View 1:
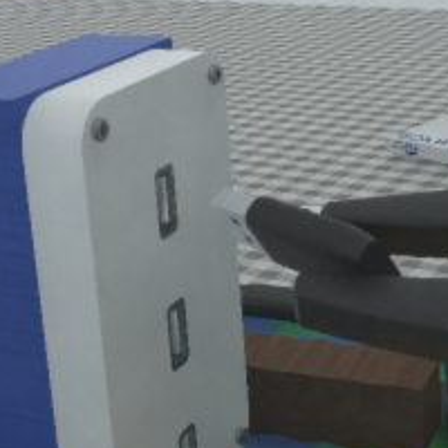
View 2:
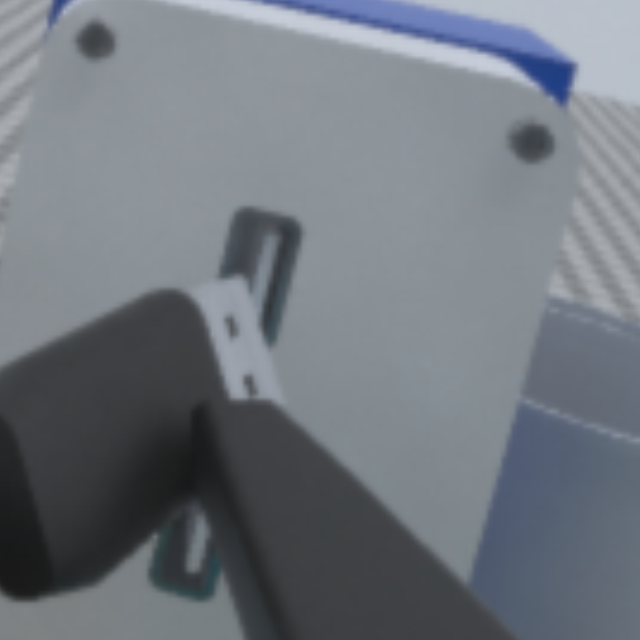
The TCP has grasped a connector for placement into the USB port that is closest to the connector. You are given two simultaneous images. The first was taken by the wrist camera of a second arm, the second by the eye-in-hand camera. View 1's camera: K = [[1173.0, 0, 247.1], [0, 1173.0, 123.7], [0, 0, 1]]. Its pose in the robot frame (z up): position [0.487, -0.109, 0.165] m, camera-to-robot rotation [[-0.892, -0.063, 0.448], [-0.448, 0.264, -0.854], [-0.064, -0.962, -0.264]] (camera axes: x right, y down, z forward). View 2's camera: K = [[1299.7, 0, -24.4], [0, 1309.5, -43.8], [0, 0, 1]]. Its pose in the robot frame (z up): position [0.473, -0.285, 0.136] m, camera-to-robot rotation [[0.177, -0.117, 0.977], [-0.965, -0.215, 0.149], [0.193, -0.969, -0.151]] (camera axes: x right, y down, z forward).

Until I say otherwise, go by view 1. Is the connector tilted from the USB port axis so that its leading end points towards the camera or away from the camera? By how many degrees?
away, 23°

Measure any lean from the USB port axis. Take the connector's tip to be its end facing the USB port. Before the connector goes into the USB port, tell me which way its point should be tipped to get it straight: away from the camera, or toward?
Toward

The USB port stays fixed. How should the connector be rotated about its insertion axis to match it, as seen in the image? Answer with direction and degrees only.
clockwise 33 degrees

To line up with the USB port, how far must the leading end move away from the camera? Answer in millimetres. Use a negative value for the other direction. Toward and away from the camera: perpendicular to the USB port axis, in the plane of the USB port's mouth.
1

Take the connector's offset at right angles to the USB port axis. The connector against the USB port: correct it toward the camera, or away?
away

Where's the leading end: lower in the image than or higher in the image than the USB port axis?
lower

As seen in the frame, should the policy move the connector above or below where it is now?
Above

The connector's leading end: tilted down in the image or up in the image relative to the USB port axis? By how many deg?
up, 9°

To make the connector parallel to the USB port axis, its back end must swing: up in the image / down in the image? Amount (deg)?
up, 9°

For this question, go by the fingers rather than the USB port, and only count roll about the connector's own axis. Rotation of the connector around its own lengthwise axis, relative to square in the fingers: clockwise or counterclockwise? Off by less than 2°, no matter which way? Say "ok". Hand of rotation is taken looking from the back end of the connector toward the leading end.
counterclockwise
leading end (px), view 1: (231, 215)
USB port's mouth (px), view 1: (166, 201)
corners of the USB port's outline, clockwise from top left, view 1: (157, 175), (170, 168), (175, 226), (162, 234)
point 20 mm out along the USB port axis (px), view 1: (254, 210)
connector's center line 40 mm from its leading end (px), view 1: (375, 268)
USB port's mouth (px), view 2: (254, 278)
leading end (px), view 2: (243, 343)
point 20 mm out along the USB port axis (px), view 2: (261, 359)
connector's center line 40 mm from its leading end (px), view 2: (12, 497)
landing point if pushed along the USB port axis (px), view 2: (240, 283)
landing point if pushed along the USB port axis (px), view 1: (163, 207)
